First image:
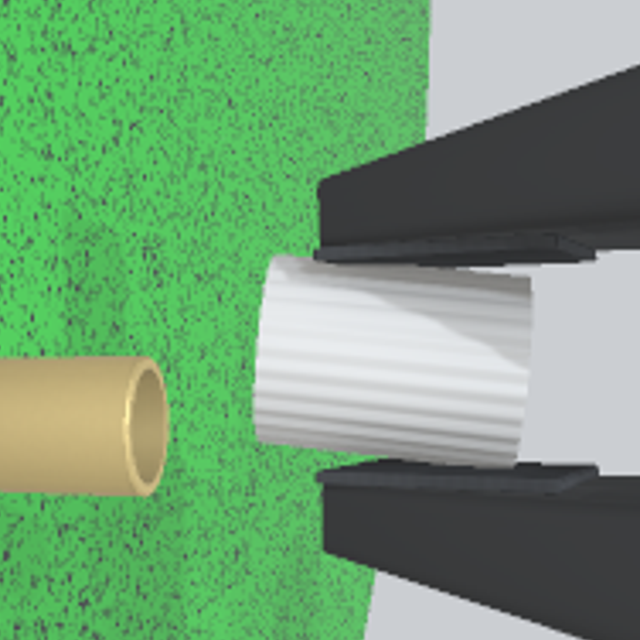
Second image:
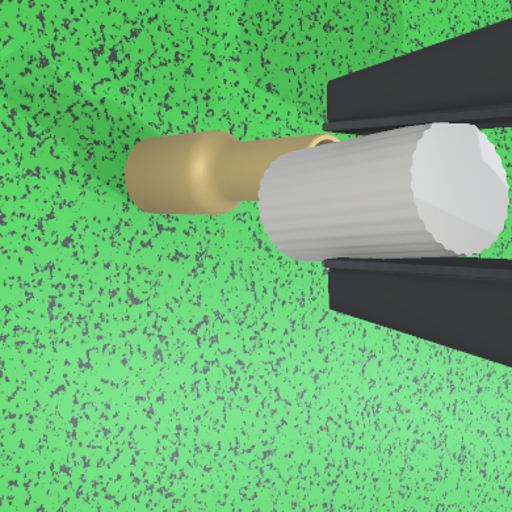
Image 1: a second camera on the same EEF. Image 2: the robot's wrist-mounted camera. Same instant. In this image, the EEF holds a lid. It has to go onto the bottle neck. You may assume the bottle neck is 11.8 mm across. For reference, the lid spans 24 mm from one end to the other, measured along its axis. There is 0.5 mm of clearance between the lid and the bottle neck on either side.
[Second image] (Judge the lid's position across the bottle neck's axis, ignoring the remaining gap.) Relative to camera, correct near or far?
Far
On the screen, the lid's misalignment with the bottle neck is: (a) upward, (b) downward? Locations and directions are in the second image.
(b) downward
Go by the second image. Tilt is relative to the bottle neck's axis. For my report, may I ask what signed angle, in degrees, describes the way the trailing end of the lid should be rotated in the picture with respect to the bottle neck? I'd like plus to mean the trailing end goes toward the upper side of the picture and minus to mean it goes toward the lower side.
-6.3°
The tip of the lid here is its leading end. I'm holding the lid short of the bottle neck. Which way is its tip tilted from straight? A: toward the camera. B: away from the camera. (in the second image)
B
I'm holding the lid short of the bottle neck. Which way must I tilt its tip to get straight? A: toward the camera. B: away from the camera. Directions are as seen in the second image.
A
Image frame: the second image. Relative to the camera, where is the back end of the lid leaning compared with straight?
Toward the camera
